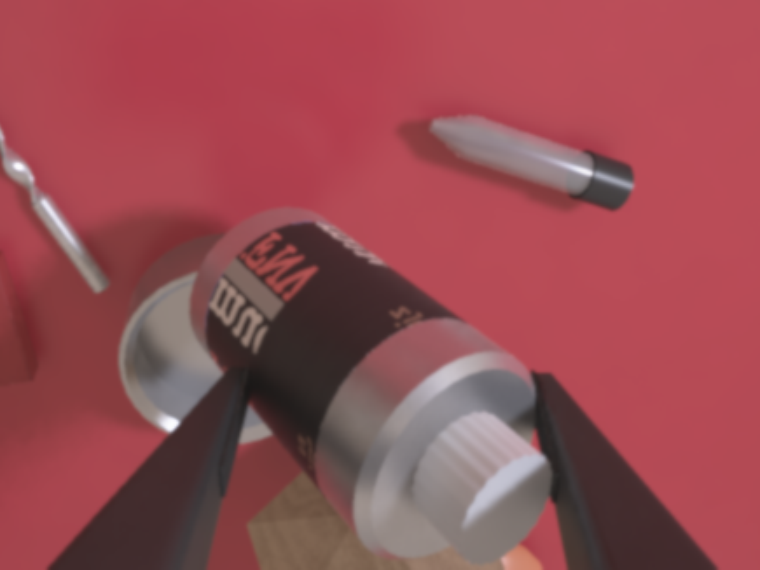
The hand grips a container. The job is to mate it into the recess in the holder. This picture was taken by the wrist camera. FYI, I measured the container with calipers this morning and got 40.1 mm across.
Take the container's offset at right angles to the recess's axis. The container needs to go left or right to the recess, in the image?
Left
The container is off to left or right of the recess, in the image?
Right
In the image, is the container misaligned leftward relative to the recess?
No
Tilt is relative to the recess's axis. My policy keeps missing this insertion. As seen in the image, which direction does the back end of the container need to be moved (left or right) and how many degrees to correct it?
Left, 26 degrees
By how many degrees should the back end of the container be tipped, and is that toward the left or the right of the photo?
26°, toward the left.
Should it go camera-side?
No.
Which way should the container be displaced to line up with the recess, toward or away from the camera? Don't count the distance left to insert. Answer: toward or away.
away
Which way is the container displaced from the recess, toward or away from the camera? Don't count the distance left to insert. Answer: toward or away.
toward
